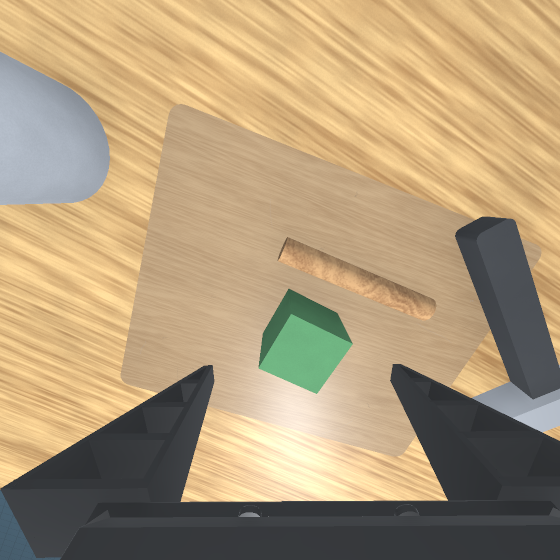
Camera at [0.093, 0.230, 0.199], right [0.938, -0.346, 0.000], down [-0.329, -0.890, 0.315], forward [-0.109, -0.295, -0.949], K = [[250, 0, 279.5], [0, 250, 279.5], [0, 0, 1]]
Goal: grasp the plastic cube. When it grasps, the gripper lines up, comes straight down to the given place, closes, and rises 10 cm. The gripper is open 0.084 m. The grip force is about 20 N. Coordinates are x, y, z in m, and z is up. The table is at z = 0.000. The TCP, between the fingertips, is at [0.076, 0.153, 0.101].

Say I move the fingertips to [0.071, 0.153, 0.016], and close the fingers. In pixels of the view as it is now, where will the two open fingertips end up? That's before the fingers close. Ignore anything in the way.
[234, 303] and [340, 302]

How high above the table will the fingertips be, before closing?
0.016 m

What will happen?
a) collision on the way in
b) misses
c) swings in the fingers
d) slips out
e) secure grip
d
